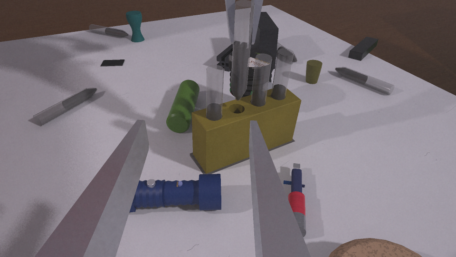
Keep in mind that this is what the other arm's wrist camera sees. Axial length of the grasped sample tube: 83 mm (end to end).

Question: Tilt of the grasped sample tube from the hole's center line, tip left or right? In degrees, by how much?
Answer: 0°
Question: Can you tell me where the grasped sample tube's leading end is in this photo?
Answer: (237, 99)
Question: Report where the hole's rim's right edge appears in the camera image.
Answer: (244, 109)
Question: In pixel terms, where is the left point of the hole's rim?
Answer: (228, 107)
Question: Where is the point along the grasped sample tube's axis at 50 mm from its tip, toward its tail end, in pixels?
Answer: (241, 46)
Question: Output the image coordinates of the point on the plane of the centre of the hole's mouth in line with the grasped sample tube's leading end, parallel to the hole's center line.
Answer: (237, 110)
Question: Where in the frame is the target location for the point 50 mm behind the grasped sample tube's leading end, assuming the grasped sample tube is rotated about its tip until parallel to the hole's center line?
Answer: (242, 46)
